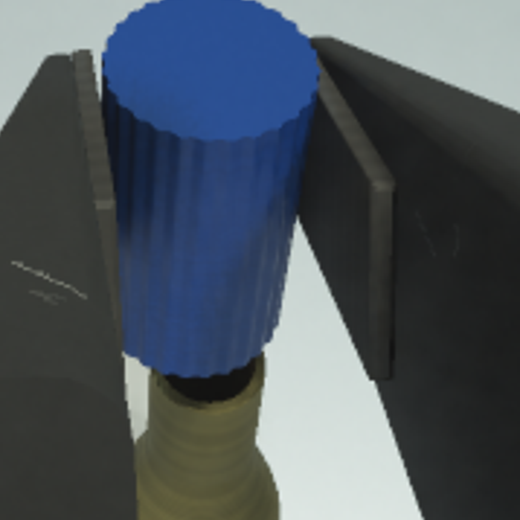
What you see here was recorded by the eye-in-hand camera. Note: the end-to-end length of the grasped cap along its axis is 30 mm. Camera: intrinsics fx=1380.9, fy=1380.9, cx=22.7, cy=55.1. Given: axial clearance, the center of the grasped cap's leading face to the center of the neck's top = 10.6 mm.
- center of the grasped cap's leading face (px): (188,300)
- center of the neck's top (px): (207,360)
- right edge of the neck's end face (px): (266,366)
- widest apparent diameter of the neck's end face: 117 px
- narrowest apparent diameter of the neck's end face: 100 px
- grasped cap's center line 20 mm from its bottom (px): (201,154)
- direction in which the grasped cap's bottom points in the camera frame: [0.03, 0.73, 0.68]
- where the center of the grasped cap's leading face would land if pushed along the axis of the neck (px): (184,361)

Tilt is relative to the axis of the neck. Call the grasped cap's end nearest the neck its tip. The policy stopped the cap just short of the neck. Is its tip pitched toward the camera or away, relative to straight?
Its tip is pitched toward the camera.

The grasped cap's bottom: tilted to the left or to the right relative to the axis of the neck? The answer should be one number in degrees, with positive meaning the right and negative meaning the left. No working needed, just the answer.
-0.8

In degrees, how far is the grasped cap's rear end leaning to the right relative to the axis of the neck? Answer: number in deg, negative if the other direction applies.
0.8
